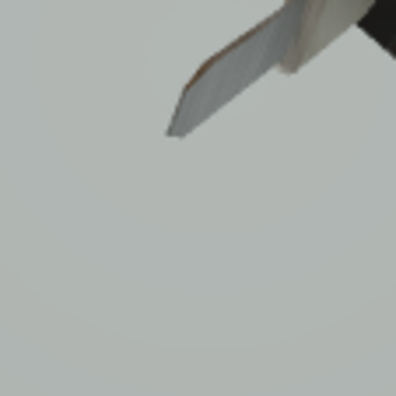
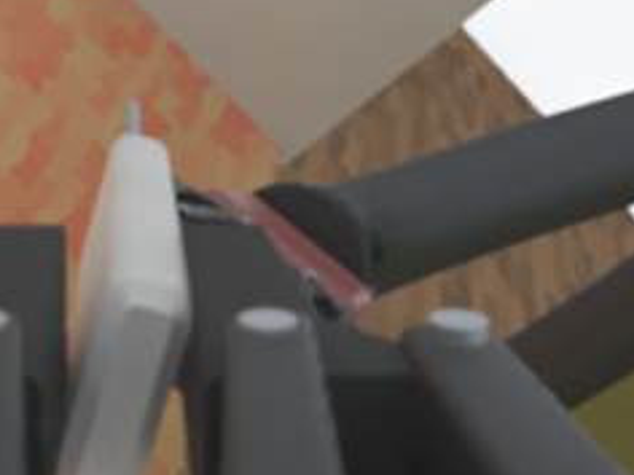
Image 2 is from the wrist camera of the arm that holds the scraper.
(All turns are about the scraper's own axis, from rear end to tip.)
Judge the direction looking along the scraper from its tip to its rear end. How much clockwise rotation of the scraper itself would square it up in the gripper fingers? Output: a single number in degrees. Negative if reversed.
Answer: +15

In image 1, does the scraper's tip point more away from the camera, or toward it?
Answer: Toward

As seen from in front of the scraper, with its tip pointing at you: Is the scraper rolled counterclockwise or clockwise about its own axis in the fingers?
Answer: Counterclockwise
